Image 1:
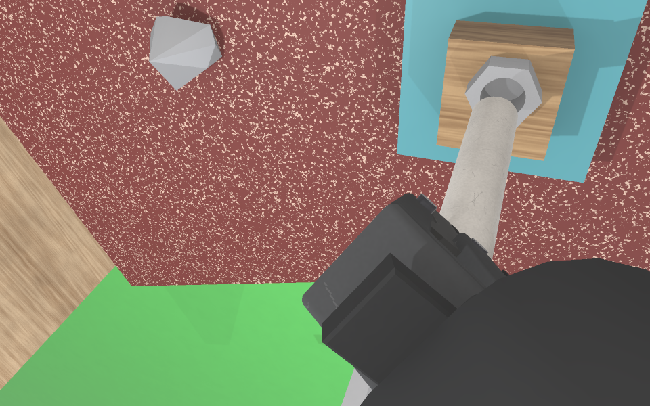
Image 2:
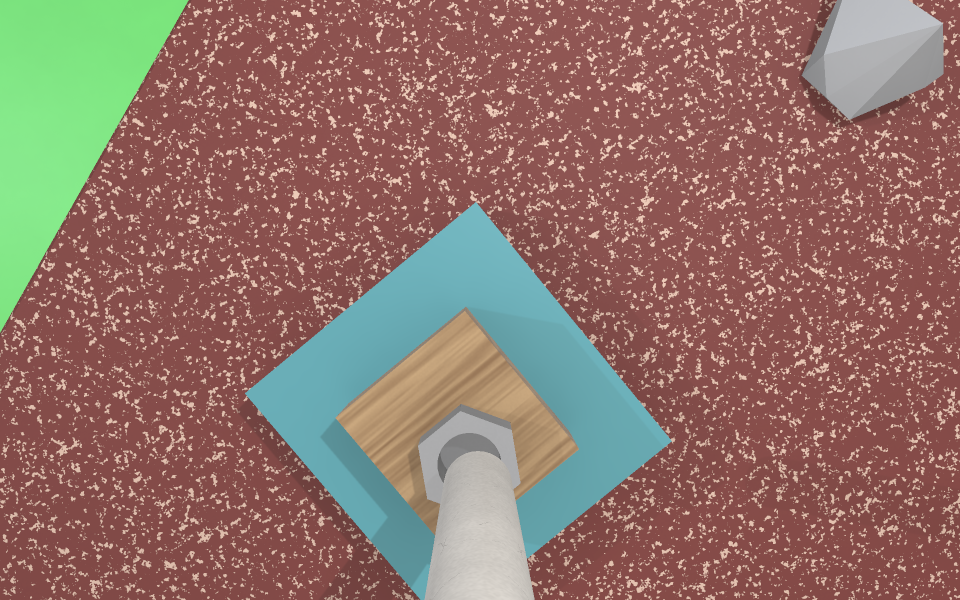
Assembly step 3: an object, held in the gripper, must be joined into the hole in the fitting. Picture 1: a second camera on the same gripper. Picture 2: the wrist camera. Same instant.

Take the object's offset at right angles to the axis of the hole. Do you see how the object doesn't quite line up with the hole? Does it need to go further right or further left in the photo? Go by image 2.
It needs to go further left.

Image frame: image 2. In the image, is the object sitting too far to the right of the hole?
Yes

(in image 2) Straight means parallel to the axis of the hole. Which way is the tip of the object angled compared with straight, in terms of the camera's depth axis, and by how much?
Away from the camera, 2°

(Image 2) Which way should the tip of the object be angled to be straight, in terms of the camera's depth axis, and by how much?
Toward the camera, 2°

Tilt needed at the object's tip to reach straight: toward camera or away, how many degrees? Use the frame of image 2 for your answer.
Toward, 2°
